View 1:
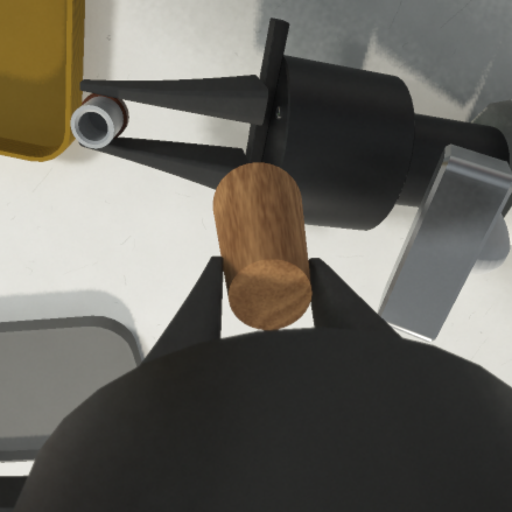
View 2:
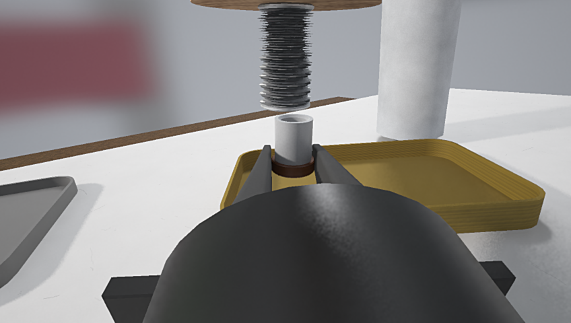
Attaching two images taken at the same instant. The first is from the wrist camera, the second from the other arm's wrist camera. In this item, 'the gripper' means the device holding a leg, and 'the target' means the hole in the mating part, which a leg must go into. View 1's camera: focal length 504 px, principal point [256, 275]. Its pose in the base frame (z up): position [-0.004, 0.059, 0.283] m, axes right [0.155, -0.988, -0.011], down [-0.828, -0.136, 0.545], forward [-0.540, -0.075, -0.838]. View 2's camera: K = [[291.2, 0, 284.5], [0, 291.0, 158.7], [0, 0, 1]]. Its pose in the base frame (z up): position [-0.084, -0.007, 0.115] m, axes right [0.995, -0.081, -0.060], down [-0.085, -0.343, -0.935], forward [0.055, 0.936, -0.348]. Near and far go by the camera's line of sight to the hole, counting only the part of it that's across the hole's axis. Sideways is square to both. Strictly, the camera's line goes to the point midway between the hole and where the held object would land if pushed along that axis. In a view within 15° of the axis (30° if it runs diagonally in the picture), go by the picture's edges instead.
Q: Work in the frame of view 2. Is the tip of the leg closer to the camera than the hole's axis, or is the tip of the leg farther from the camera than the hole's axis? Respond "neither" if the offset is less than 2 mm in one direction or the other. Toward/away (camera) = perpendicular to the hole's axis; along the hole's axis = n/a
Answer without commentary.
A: closer

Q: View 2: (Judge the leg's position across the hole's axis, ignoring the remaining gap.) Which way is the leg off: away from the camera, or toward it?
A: toward

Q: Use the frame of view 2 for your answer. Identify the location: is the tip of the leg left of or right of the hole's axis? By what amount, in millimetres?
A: 2 mm left

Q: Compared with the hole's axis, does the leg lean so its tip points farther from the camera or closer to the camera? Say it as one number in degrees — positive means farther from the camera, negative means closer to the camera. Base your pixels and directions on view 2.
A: +1
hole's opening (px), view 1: [92, 127]
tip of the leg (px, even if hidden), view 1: [255, 188]
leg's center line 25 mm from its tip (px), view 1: [258, 214]
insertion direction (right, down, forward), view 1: [-0.03, -0.49, 0.87]
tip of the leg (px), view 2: [285, 106]
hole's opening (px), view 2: [293, 118]
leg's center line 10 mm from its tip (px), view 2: [285, 51]
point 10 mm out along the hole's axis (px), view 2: [294, 94]
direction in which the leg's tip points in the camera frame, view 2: [-0.01, 0.92, 0.39]
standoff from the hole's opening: 19 mm
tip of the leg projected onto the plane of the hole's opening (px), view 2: [284, 191]
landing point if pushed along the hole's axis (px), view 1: [253, 173]
